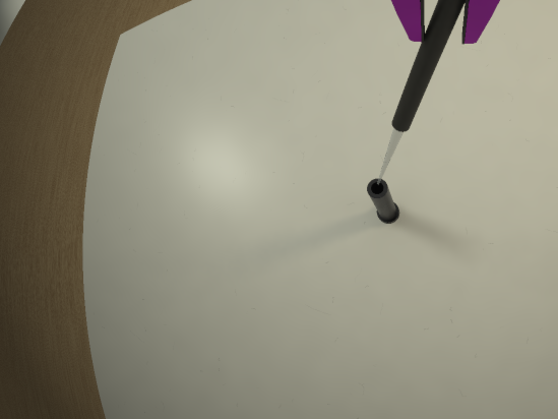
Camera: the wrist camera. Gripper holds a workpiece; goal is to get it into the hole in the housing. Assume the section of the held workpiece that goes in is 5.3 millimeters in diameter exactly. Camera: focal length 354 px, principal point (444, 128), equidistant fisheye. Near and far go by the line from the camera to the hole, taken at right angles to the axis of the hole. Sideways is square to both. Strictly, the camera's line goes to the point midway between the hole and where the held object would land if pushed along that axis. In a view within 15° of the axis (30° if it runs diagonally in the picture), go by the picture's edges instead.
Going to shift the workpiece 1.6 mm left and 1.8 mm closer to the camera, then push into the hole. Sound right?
No. That move goes the wrong way. Tilt the workpiece's top 22° left and 3° closer to the camera, pivoting on its leading end. Shift the workpiece 1.6 mm left and 1.8 mm farther from the camera. Then push it straight in.
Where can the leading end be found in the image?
(378, 183)
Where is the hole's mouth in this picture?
(377, 188)
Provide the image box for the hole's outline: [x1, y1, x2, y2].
[370, 182, 383, 194]
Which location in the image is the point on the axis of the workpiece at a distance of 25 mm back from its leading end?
(387, 159)
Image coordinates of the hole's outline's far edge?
(374, 182)
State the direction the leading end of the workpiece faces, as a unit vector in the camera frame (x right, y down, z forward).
[-0.34, 0.62, 0.71]
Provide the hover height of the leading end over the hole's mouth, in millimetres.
11.1
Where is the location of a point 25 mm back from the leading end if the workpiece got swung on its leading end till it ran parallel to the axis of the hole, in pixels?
(371, 167)
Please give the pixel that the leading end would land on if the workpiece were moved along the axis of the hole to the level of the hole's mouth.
(380, 189)
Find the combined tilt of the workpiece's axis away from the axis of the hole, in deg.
22
